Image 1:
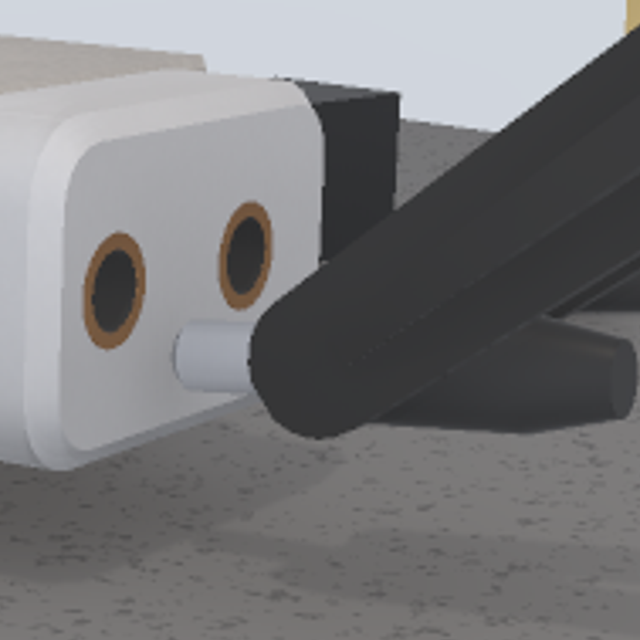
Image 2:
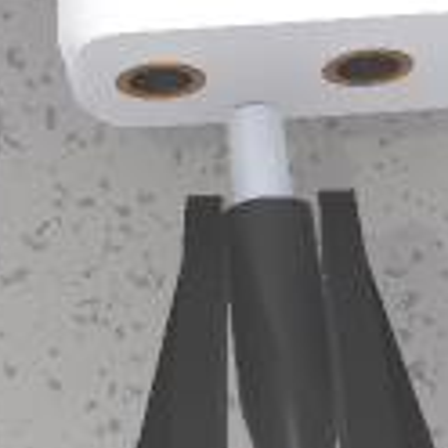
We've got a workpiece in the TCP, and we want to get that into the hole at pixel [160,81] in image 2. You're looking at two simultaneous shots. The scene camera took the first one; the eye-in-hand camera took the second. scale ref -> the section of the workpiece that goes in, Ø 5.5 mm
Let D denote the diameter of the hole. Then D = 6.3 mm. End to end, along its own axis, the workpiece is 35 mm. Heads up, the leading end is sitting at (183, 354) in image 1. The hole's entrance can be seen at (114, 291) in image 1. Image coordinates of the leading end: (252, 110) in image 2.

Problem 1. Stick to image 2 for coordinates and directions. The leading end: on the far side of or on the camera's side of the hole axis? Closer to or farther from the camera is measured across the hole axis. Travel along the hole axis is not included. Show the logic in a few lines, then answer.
Image 2: leading end at (252, 110), hole at (160, 81)
Image 1: leading end at (183, 354), hole at (114, 291)
Let g be the gap along the axis, d the offset away from image 2's camera, and s the offset to the right in image 2
s ≈ 8.7 mm
In image 2 it looks 3.2 mm out along the axis: 0.92 g + 0.39 d - 0.01 s = 3.2
In image 1 it looks 4.0 mm across the axis (down is positive): 0.98 d - 0.21 s = 4.0
Solving: g = 1.1 mm, d = 5.9 mm
So: Far side
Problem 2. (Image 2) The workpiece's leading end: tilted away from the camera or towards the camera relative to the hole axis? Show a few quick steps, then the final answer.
Leading end at (252, 110)
30 mm back along its center line: (292, 422)
If it were straight, that would be at (277, 429)
The difference has a component of 5.2 px towards the camera
At about 2.08 px/mm, that's 5.2 / 2.08 = 2.5 mm
Its tail end leans asin(2.5 / 30) = 5° that way, so its leading end points away from the camera
So: Away
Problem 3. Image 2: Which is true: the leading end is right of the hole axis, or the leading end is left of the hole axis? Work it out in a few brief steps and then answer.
Leading end at (252, 110), hole at (160, 81)
Gap along the axis ≈ 1.1 mm
Pushed straight in, it lands at (251, 99)
Its miss has a component of 89.9 px right
Scale that way ≈ 10.34 px/mm
Offset = 89.9 / 10.34 = 8.7 mm
So: Right
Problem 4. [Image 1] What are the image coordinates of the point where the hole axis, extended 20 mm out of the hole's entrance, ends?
(355, 327)
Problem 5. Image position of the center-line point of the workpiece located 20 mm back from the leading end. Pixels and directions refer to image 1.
(423, 368)
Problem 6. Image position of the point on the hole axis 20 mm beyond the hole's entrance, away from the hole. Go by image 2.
(170, 291)
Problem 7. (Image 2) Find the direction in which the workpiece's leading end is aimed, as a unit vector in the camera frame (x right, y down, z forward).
[-0.08, -0.82, 0.56]
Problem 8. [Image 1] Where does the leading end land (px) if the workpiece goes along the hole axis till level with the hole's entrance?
(171, 352)
